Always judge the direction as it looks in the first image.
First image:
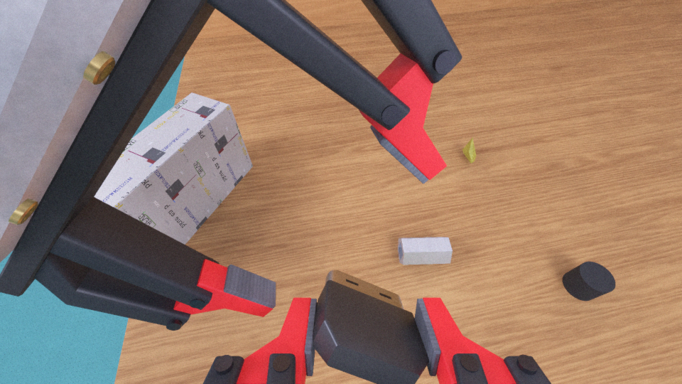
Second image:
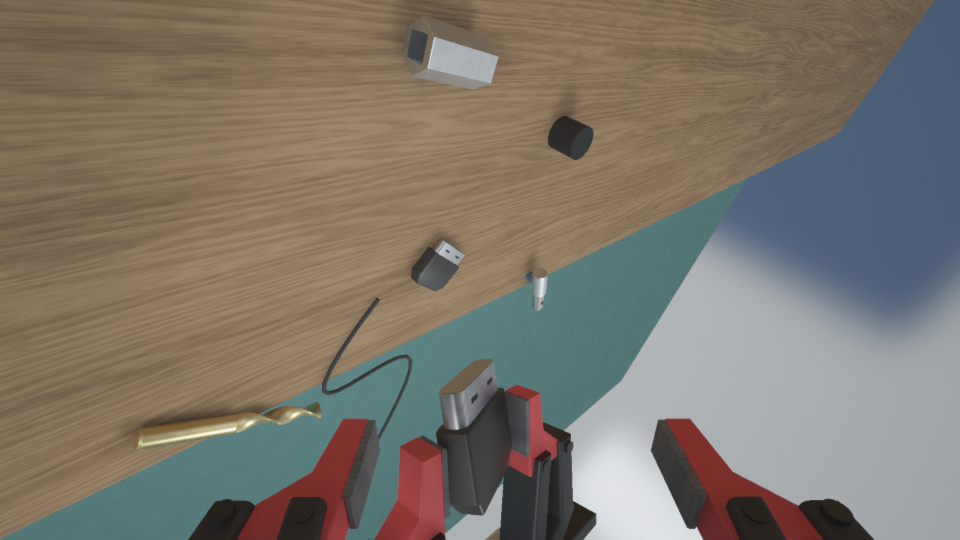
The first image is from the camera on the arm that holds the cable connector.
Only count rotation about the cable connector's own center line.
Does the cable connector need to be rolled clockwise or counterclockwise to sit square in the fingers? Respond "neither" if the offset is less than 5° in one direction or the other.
Counterclockwise
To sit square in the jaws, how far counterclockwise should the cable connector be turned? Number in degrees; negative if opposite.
24.7
